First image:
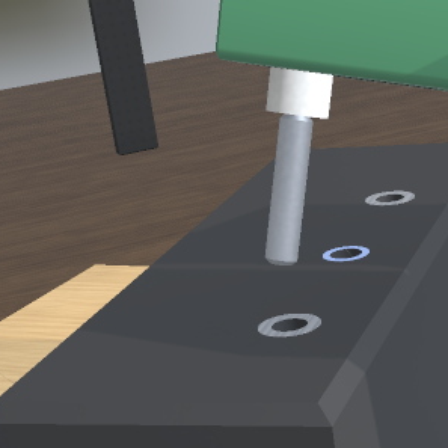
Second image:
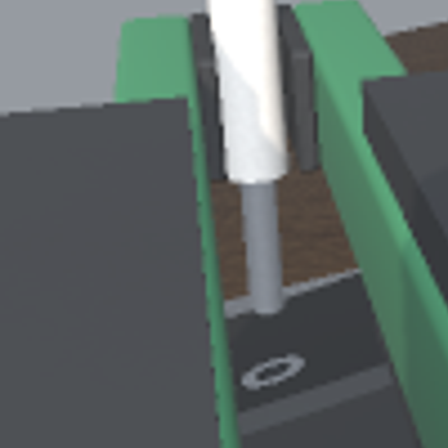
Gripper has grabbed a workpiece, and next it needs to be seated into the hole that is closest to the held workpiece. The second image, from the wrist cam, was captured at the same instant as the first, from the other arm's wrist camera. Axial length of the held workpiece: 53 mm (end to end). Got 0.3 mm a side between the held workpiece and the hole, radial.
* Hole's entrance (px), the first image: (289, 325)
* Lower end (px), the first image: (280, 263)
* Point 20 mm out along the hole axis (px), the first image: (267, 166)
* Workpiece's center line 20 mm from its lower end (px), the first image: (299, 97)
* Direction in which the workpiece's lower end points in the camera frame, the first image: [-0.13, 0.96, 0.25]
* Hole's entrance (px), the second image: (272, 371)
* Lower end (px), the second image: (268, 310)
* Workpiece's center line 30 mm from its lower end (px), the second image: (248, 71)
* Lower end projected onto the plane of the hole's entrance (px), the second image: (287, 364)
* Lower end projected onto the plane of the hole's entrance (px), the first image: (288, 319)
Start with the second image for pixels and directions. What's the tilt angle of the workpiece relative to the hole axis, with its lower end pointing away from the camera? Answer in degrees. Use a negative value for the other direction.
11
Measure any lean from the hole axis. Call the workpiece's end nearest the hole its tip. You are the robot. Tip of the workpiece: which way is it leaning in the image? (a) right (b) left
b
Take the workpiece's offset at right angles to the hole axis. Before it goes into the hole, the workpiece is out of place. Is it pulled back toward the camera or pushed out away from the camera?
Pushed out
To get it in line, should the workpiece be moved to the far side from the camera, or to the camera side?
To the camera side, 0.6 mm.
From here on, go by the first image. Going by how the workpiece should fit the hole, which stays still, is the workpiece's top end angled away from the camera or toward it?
The top end is angled 10 degrees away from the camera.
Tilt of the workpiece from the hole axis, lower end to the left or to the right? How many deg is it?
Left, 14°
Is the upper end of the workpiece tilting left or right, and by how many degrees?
Right, 14 degrees
